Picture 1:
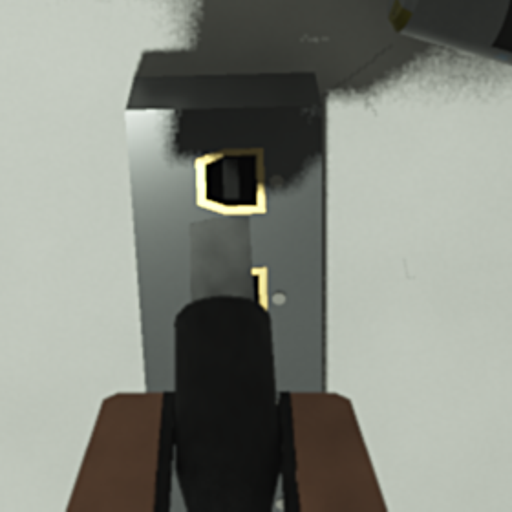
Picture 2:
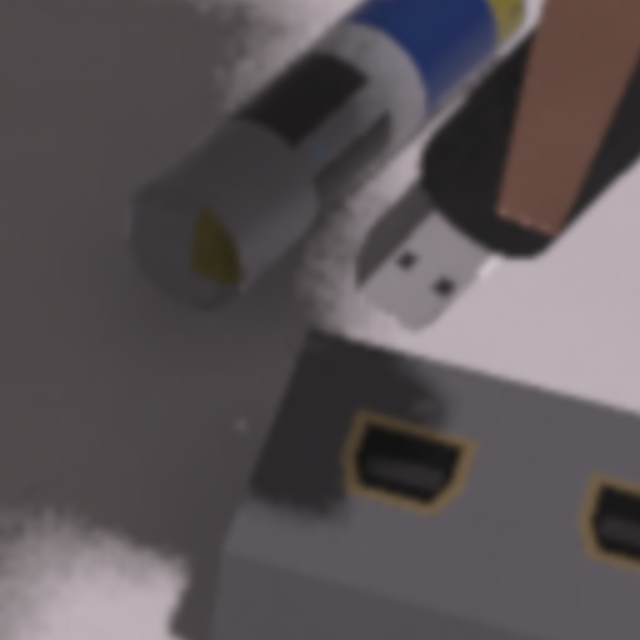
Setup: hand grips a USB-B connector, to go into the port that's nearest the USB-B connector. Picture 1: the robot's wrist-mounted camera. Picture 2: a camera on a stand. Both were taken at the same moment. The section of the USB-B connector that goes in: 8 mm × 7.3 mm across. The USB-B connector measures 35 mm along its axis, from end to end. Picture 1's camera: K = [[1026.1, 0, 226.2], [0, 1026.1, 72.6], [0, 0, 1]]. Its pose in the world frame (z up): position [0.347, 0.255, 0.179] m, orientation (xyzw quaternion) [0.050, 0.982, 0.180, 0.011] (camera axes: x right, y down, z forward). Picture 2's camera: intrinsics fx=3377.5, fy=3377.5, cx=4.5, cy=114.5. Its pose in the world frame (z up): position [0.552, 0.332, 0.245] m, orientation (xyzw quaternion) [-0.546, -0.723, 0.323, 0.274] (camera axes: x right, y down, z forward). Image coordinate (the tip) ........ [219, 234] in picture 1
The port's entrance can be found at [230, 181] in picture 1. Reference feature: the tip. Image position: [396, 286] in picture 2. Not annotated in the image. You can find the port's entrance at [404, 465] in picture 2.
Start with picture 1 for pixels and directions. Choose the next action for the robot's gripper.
Swing the USB-B connector's tail end 3 degrees left and 27 degrees closer to the camera, pivoting on its tip. Shift the USB-B connector 2 mm right and 3 mm farther from the camera. Then slide it straight in.

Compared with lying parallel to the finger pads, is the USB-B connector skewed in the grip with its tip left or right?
Left

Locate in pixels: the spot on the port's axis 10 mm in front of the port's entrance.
[230, 214]

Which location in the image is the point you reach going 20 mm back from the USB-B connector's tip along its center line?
[225, 385]

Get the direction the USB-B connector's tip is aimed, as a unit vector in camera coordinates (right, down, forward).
[-0.04, -0.74, 0.68]

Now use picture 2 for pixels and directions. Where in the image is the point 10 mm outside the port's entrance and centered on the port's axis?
[419, 377]

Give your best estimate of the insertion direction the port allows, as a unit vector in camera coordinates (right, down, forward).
[-0.04, 0.77, 0.64]

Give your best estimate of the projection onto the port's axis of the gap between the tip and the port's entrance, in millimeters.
20

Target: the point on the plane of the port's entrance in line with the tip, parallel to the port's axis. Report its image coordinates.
[367, 467]

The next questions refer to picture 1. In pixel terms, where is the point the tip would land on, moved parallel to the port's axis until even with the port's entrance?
[220, 163]

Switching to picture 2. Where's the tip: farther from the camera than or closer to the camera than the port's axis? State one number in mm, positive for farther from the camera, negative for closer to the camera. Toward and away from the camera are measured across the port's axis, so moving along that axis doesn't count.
-1

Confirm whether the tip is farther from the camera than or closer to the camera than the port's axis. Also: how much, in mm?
1 mm closer
